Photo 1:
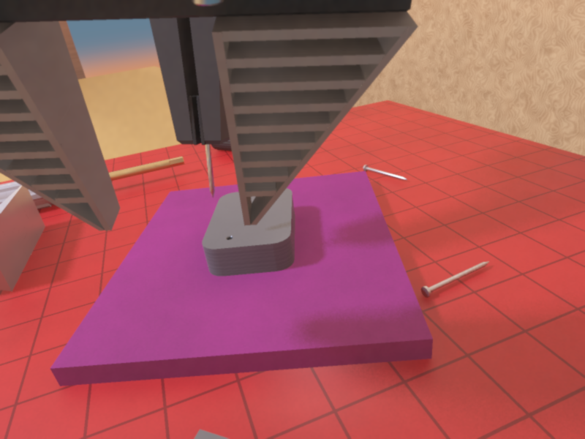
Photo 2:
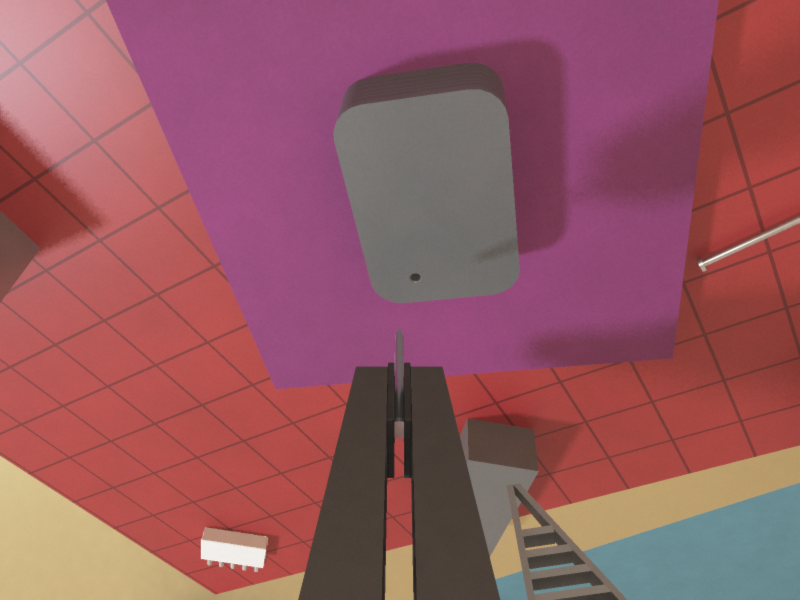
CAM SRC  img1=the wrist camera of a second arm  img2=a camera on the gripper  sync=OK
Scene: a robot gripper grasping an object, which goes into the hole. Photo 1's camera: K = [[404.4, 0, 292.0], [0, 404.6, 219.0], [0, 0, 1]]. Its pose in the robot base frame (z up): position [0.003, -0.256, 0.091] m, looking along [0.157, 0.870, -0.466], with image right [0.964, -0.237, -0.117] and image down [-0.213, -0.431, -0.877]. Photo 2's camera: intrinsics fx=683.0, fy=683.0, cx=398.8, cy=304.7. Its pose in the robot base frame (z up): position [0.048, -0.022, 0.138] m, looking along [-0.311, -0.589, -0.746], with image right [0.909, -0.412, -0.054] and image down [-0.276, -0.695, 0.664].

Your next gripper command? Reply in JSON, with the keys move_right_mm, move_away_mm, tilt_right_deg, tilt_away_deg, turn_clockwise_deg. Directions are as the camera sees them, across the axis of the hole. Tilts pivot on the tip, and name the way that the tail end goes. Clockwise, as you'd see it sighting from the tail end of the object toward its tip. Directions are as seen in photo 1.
{"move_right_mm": 2.7, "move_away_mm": -1.2, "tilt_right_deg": -7, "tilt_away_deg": -8, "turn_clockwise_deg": 0}
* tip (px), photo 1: x=213, y=197
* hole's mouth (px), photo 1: x=229, y=237
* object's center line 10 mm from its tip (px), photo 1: x=210, y=171
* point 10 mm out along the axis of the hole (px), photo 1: x=224, y=215
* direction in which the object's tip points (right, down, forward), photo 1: [0.03, 0.94, 0.33]
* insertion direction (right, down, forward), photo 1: [0.12, 0.88, 0.47]
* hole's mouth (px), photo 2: x=415, y=278
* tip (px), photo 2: x=399, y=329
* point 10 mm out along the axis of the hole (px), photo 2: x=414, y=306
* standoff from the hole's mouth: 17.6 mm
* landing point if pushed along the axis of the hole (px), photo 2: x=403, y=277
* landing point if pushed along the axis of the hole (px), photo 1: x=222, y=238
